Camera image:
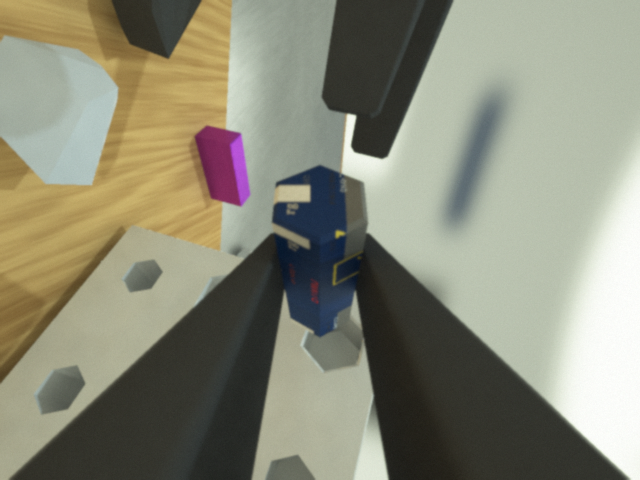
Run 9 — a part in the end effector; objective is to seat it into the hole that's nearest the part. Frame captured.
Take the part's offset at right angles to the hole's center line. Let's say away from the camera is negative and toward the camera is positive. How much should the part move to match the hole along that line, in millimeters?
+7.9 mm
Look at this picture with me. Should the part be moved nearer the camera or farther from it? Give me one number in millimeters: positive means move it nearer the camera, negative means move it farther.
+7.9 mm
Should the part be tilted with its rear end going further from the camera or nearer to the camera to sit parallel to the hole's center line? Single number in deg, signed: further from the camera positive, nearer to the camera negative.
0.0
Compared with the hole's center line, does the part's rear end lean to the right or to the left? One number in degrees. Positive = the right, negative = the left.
0.0
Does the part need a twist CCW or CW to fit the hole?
It needs an 18.6° twist CW.
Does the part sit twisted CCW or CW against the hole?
It sits twisted 18.6° CCW.
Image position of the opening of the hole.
(334, 338)
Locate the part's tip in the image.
(320, 306)
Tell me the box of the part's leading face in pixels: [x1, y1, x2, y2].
[294, 282, 345, 333]
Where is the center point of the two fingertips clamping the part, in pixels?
(320, 255)
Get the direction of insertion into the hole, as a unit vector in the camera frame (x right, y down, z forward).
[0.00, 0.57, 0.82]
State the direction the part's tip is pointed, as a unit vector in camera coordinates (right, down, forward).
[0.00, 0.57, 0.82]
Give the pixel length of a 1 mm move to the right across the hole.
2.3
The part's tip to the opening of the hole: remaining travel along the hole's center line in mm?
15.0 mm
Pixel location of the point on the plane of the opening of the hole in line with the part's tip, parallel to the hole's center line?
(320, 320)
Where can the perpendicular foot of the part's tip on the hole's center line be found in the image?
(335, 326)
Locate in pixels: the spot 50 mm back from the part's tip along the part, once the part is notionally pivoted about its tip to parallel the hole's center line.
(320, 234)
